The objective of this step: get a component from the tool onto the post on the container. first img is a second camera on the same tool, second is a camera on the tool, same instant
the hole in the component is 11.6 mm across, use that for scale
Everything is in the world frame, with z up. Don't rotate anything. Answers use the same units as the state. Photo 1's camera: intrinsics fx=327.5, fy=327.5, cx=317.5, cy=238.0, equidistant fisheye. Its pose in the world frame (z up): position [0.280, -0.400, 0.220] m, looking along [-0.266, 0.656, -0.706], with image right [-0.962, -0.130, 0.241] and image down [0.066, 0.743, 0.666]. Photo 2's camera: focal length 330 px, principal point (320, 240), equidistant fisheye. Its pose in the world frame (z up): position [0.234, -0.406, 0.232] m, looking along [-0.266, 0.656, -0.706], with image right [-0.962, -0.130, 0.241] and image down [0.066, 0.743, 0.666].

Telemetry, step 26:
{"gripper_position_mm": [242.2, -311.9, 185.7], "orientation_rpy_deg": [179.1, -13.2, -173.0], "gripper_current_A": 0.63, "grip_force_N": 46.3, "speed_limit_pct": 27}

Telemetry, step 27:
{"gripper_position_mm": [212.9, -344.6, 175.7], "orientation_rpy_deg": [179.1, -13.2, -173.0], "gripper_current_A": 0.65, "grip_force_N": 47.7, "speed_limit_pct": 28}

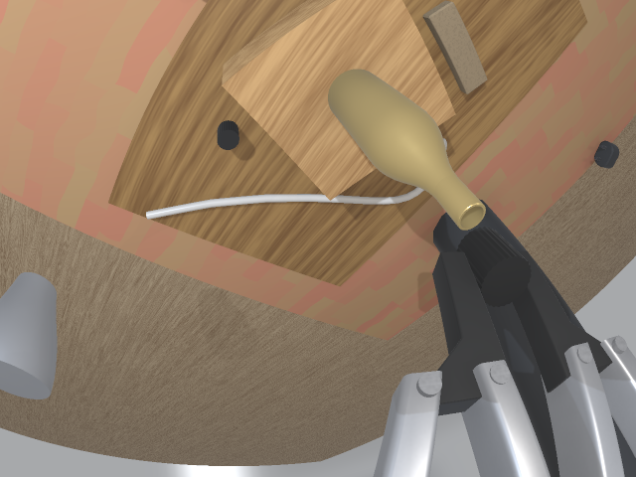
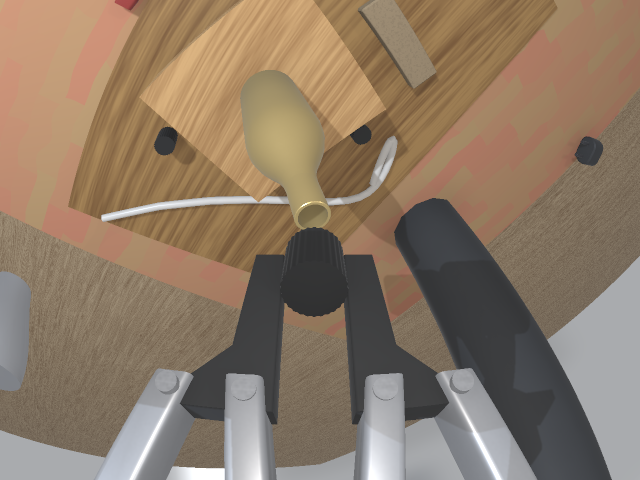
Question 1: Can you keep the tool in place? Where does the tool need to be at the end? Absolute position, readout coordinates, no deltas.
[212.9, -344.6, 175.7]
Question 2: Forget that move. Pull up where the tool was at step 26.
[242.2, -311.9, 185.7]
